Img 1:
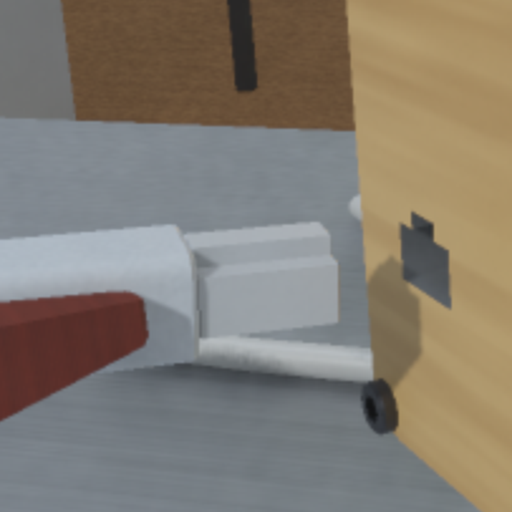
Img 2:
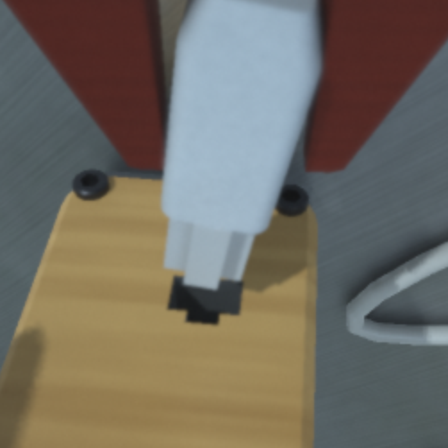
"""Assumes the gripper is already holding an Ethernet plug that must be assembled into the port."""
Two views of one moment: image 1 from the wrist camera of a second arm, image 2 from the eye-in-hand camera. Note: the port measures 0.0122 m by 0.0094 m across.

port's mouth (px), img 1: [424, 264]
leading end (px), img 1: [326, 276]
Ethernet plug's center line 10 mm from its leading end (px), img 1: [235, 285]
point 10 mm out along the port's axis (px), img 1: [344, 284]
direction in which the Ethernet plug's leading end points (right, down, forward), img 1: [0.93, -0.07, 0.37]
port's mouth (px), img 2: [206, 295]
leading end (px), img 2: [204, 257]
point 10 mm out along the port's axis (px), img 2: [204, 257]
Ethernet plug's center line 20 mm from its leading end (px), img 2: [223, 169]
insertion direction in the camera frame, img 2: [-0.02, 0.62, 0.79]
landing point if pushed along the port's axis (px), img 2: [206, 301]
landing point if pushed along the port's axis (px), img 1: [422, 253]

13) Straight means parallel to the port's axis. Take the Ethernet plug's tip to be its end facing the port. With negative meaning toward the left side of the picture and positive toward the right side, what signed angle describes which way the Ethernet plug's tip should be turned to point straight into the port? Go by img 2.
+8°

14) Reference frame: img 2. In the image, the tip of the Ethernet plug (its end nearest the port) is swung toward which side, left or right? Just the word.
left

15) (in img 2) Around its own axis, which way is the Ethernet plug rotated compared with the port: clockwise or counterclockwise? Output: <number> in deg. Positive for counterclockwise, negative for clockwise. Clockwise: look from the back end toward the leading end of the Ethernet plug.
0

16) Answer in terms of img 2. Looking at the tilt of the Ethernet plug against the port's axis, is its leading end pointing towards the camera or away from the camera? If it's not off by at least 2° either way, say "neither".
away

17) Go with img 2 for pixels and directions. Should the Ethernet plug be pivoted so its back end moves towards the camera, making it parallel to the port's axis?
no

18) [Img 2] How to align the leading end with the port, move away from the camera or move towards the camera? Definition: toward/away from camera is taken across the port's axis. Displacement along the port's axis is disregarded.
away

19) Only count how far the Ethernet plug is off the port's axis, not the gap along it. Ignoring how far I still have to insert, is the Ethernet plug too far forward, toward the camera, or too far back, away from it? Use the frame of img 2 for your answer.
It's too far forward.
